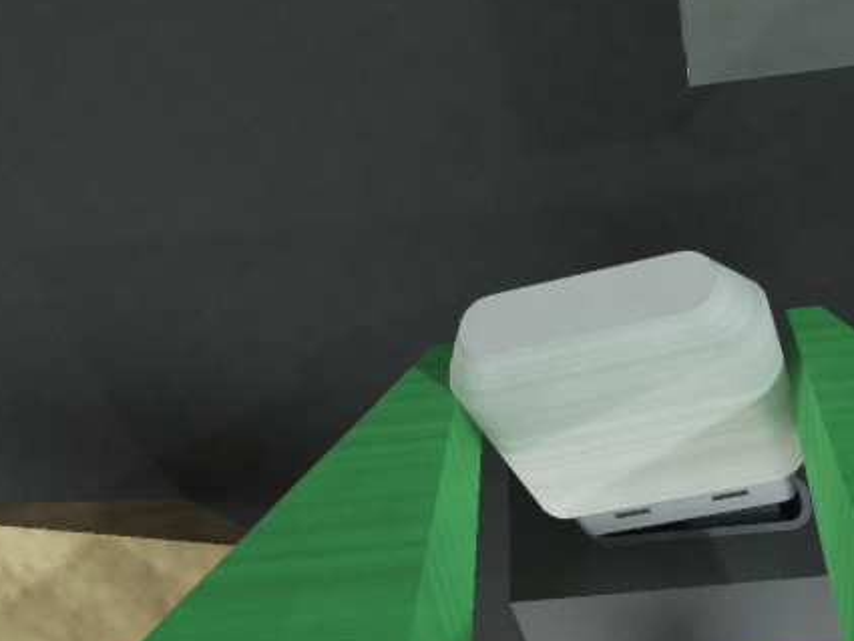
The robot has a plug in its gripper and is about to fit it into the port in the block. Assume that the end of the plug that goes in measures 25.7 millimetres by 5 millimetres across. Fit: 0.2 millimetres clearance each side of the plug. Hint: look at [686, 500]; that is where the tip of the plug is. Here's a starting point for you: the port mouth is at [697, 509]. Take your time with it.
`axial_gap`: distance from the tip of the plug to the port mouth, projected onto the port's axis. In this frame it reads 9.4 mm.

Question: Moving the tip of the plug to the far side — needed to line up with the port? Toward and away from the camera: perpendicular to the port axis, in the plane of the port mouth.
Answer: yes

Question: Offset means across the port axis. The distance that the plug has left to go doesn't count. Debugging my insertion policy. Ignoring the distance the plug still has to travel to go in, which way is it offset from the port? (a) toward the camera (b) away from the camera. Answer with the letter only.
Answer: a

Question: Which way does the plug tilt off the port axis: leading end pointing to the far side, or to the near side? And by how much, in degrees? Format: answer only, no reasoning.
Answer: far side, 0.6°

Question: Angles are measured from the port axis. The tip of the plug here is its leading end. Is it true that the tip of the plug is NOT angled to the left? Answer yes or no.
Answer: yes
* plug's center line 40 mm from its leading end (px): [586, 307]
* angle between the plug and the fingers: 71.1°
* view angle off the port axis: 26.1°
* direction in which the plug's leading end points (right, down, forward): [0.27, 0.50, 0.82]
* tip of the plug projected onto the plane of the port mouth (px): [689, 534]
